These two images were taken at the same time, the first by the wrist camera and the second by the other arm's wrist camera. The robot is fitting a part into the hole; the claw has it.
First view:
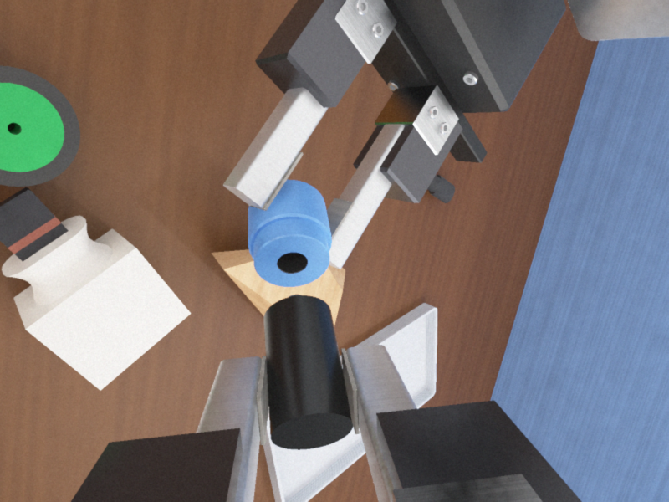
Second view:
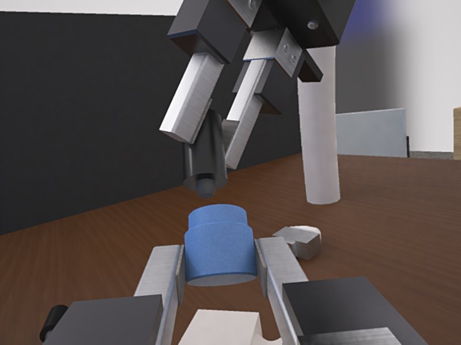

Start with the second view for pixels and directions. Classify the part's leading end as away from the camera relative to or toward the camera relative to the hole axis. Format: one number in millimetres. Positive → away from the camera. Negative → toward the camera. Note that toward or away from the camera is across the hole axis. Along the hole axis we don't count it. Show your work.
The second view: tip at [206, 195], hole at [217, 214]
The first view: tip at [295, 300], hole at [292, 263]
Let g be the gap along the axis, d the offset away from the second view's camera, and s the offset to the right in the second view
s ≈ -3.9 mm
In the second view it looks 8.0 mm out along the axis: 0.94 g - 0.34 d - 0.01 s = 8.0
In the first view it looks -0.1 mm across the axis (right is positive): -0.77 d - 0.63 s = -0.1
Solving: g = 9.7 mm, d = 3.3 mm
Answer: 3.3
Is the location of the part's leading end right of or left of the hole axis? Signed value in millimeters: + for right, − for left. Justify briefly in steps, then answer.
Tip at [206, 195], hole at [217, 214]
Gap along the axis ≈ 9.6 mm
Pushed straight in, it lands at [207, 218]
Its miss has a component of 10.2 px left
Scale that way ≈ 2.6 px/mm
Offset = 10.2 / 2.6 = 3.9 mm
Answer: -3.9
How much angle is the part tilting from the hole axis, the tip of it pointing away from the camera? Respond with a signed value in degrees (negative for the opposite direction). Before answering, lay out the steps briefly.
Tip at [206, 195]
30 mm back along its center line: [202, 134]
If it were straight, that would be at [203, 135]
The difference has a component of 0.8 px toward the camera
At about 1.29 px/mm, that's 0.8 / 1.29 = 0.6 mm
Its rear end leans asin(0.6 / 30) = 1° that way, so its tip points away from the camera
Answer: 1
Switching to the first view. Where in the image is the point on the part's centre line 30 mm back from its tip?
[308, 400]
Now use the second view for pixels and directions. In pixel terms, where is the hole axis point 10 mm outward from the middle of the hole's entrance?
[215, 191]
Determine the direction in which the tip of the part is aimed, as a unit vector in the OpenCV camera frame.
[0.10, 0.89, -0.44]
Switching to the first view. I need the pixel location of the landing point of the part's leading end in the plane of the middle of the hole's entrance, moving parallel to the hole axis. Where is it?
[293, 275]
